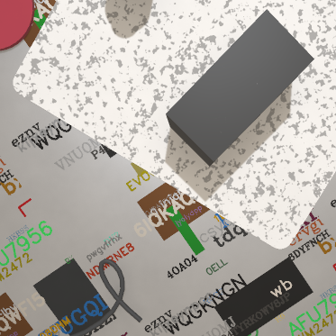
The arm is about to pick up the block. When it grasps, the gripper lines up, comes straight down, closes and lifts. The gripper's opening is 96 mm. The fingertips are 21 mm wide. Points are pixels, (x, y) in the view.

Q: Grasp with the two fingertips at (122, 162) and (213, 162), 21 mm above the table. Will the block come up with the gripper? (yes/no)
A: no
